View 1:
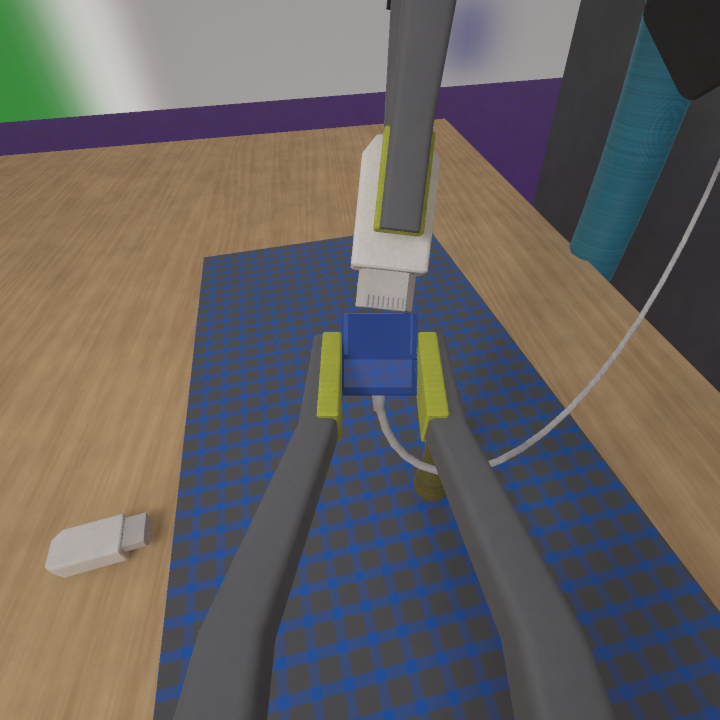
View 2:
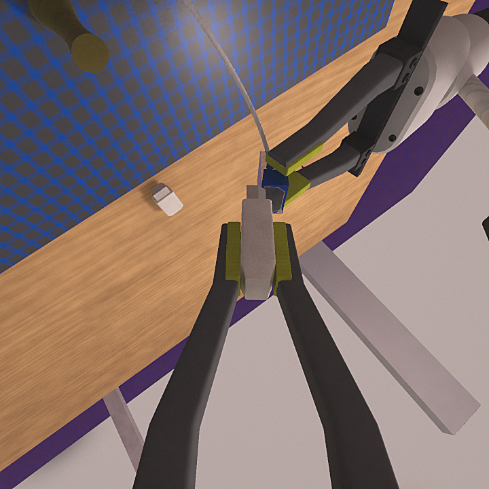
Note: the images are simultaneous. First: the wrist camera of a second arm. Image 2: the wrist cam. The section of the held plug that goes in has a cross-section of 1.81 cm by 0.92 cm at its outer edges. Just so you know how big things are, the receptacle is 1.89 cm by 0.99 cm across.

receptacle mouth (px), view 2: [272, 200]
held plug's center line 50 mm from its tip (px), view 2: [257, 286]
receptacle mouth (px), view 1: [379, 313]
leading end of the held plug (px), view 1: [383, 309]
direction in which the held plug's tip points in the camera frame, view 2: [0.01, -0.78, 0.62]
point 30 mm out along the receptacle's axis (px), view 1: [379, 210]
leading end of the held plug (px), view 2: [255, 199]
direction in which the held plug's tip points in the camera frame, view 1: [-0.10, 0.99, 0.10]
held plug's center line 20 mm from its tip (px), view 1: [390, 246]
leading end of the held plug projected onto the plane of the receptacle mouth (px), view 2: [255, 197]
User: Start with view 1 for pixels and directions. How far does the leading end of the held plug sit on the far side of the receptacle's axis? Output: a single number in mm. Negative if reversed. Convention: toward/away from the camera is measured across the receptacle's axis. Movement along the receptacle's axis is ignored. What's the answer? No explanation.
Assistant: 8.9
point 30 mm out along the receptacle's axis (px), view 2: [276, 250]
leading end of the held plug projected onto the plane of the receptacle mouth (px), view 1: [383, 312]
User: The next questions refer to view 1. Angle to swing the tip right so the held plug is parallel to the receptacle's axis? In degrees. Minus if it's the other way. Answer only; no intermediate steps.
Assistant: 6
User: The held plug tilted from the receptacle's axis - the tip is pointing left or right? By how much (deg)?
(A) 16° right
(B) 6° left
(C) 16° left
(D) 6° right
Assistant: B
